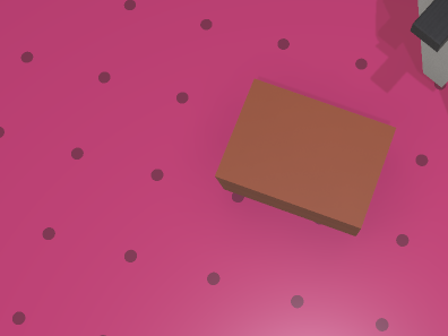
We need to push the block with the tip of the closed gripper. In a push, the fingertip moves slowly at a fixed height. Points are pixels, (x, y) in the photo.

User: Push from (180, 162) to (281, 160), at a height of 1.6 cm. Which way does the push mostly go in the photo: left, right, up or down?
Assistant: right

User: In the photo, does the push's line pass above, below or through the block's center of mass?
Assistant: Through it

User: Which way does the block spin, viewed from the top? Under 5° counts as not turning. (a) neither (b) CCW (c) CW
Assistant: a
